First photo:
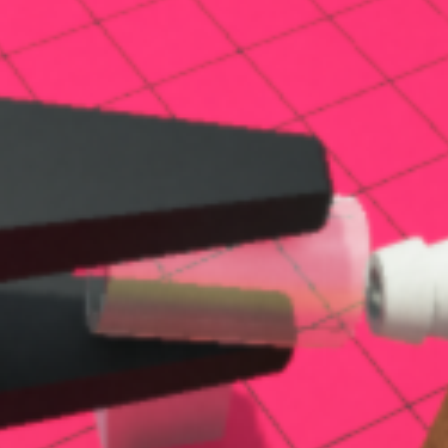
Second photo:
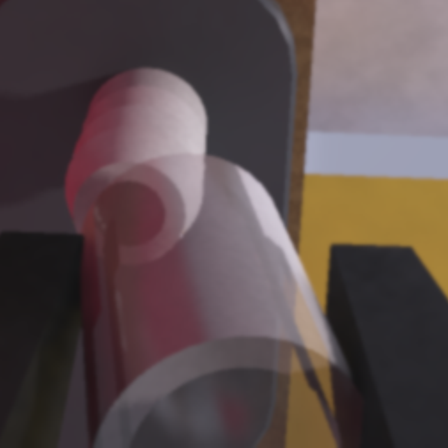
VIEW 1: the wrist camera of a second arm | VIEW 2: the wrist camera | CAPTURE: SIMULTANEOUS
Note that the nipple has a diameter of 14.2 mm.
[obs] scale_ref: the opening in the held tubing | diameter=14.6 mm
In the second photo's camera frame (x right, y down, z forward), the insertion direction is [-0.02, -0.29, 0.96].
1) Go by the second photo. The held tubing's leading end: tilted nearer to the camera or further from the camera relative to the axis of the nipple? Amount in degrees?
2° further

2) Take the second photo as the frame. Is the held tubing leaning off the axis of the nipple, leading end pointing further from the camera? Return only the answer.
Yes

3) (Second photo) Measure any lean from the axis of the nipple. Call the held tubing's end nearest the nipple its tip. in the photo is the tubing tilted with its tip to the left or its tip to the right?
left

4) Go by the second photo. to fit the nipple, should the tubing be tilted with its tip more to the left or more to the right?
right

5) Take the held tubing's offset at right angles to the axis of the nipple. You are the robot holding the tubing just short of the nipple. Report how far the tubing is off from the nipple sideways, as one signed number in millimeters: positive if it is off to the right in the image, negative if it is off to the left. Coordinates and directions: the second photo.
+5 mm
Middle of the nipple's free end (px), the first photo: (373, 293)
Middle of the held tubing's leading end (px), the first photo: (342, 273)
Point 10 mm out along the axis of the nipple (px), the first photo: (298, 297)
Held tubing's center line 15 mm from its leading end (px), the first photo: (228, 265)
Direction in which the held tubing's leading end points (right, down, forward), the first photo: [0.99, 0.05, 0.16]
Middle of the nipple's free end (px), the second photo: (129, 214)
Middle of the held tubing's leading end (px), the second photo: (181, 247)
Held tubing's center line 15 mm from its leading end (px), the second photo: (202, 331)
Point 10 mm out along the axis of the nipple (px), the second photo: (119, 263)
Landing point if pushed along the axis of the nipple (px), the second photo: (183, 221)
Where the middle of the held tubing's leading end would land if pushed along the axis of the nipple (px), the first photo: (383, 271)

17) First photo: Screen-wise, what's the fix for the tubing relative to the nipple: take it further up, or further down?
Take it further down on the screen.

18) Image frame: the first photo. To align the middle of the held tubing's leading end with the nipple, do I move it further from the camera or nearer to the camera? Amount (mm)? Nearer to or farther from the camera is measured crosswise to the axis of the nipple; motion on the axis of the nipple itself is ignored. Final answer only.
5 mm further

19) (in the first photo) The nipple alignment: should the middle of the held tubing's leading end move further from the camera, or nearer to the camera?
Further

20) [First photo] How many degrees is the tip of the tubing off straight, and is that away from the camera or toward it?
6°, away from the camera
